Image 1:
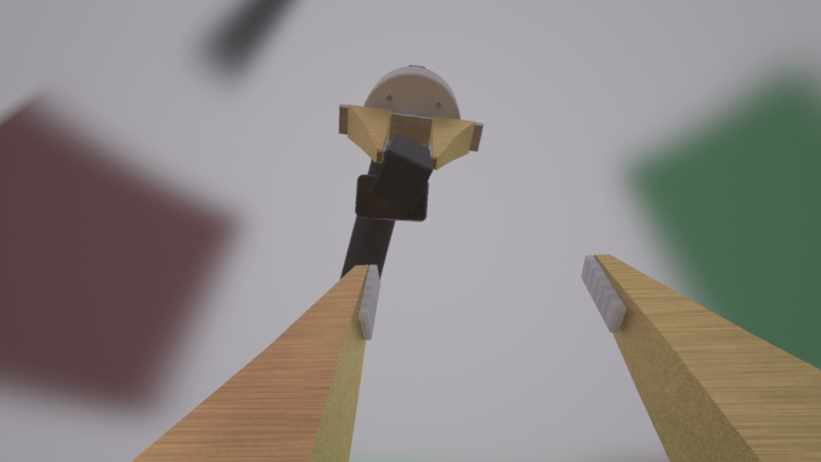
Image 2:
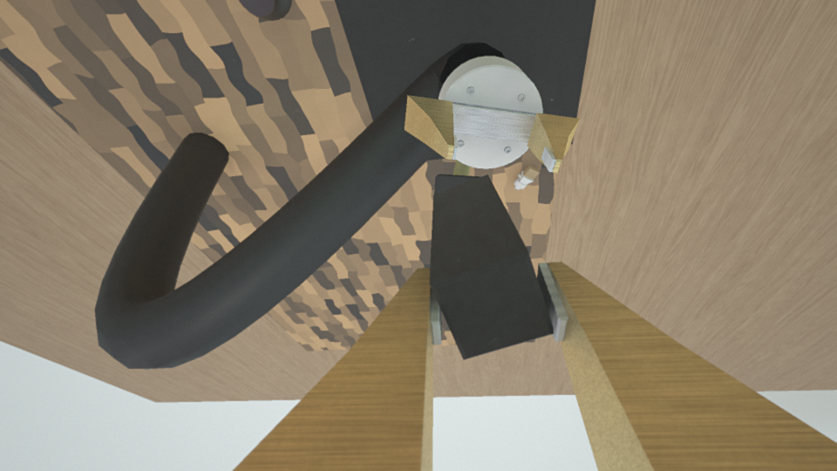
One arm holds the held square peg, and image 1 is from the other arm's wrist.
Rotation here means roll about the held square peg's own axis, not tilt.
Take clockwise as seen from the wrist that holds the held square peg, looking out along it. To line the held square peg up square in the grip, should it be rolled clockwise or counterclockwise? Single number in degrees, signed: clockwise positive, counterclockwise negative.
+18
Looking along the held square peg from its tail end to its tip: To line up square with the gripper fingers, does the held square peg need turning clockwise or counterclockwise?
clockwise
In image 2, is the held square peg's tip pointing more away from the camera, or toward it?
away
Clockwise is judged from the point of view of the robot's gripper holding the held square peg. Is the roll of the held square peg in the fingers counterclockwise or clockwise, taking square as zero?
counterclockwise
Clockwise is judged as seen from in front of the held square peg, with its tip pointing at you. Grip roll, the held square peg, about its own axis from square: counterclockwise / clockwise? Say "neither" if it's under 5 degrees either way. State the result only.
clockwise
